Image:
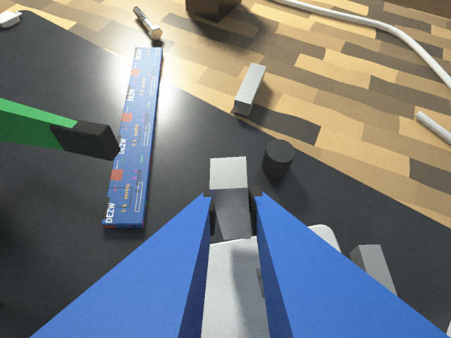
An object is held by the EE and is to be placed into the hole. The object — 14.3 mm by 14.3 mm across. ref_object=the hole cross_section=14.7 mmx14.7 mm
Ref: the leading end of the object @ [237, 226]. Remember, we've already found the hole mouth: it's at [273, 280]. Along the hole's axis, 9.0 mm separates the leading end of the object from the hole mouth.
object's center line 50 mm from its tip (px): [229, 177]
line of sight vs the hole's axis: 16°
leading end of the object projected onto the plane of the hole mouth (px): [237, 232]
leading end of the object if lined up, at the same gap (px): [274, 275]

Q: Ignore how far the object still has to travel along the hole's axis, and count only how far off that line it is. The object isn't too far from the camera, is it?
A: Yes, it is.

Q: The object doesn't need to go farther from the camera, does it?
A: No, it doesn't.

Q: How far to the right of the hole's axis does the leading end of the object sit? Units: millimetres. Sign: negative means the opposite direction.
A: -22

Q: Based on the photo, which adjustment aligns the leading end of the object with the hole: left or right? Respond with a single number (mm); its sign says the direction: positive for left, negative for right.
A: -22

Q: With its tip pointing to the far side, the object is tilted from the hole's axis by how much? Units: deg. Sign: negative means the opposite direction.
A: 1

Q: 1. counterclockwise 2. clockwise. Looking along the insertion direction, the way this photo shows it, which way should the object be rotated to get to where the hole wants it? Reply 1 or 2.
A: 1

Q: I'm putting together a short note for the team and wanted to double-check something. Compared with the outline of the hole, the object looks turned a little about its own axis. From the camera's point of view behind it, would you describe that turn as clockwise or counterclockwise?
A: Clockwise
